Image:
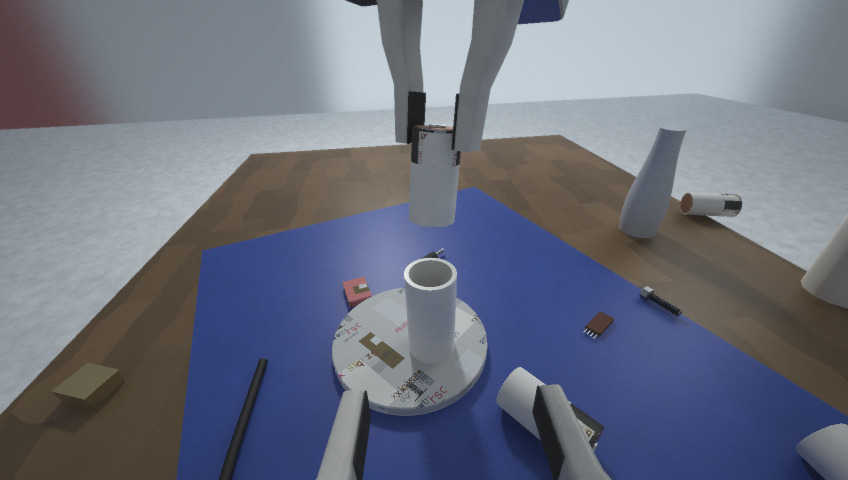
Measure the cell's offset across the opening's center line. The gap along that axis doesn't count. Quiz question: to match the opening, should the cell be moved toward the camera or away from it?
Toward it
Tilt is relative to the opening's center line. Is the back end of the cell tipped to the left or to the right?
right
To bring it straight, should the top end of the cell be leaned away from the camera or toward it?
Lean it 10 degrees toward the camera.
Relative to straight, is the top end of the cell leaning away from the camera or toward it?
It leans 10 degrees away from the camera.
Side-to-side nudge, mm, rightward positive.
-1.2 mm
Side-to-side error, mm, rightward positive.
1.2 mm
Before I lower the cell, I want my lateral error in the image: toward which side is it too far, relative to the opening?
The right.
